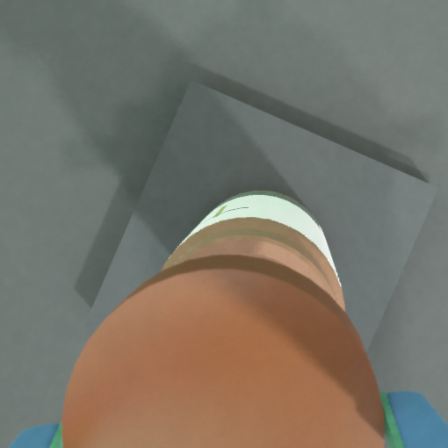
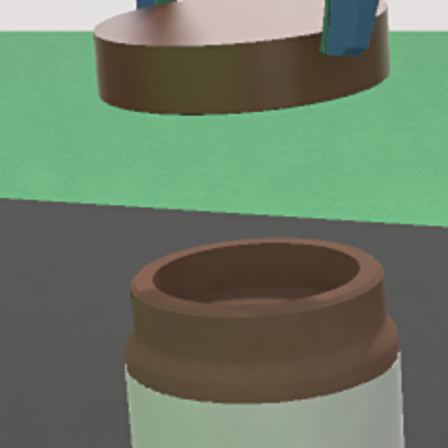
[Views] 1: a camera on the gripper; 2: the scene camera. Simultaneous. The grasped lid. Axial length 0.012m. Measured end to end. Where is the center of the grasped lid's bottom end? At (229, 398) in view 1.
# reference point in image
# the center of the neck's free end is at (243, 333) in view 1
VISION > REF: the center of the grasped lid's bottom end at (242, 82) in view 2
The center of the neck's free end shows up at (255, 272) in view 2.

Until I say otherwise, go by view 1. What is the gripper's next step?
It's lined up and straight, so slide it straight on.
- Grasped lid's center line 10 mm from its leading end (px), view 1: (223, 424)
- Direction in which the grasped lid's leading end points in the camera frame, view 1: [0.02, 0.00, 1.00]
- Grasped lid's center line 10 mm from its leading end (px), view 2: (238, 28)
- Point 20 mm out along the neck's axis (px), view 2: (248, 170)
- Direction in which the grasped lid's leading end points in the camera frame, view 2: [0.12, 0.95, 0.28]
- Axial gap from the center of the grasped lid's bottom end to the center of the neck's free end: 36.6 mm
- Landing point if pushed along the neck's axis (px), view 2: (254, 272)
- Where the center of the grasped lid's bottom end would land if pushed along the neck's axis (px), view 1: (244, 333)
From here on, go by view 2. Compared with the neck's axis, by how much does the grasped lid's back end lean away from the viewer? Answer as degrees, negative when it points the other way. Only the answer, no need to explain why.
0
